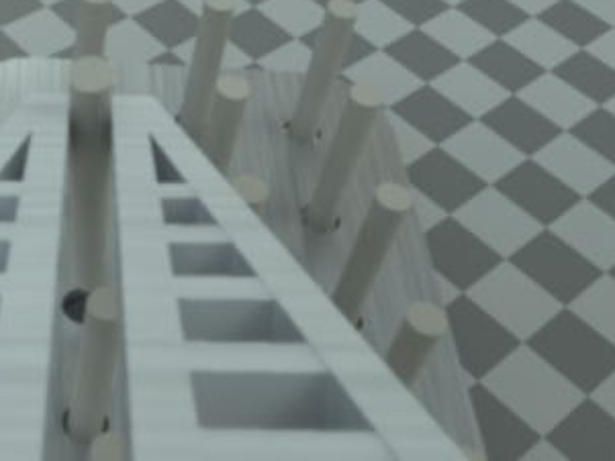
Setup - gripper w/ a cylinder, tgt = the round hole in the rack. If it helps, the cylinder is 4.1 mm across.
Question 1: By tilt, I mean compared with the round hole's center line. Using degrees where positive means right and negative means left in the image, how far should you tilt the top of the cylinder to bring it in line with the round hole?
4°

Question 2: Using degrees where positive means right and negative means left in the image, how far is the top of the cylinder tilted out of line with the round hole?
-4°

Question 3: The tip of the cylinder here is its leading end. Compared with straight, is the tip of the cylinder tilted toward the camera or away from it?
The tip is tilted 11° away from the camera.

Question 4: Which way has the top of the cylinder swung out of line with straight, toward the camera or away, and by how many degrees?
Toward the camera, 11°

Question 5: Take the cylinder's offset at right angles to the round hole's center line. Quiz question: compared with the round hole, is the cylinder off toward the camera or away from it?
Toward it
